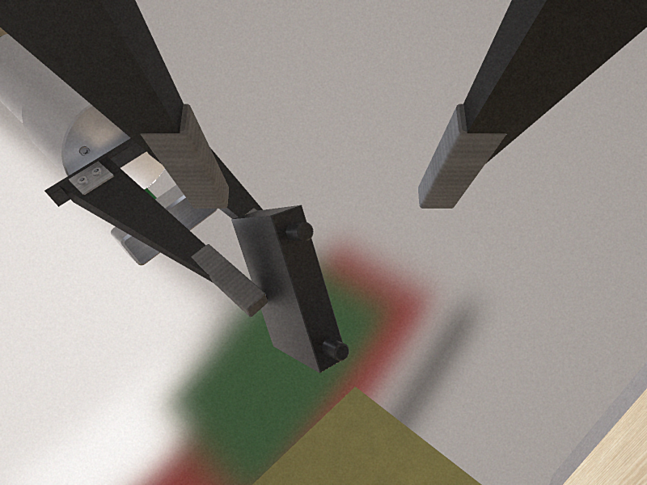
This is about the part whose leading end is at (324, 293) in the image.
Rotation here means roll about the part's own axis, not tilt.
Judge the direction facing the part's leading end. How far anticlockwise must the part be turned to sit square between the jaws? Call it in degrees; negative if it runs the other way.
19

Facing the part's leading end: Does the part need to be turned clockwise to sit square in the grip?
no

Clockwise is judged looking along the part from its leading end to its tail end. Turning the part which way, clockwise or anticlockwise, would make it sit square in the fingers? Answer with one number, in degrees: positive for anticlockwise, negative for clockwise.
19

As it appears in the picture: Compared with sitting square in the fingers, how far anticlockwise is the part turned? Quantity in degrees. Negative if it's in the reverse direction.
-19
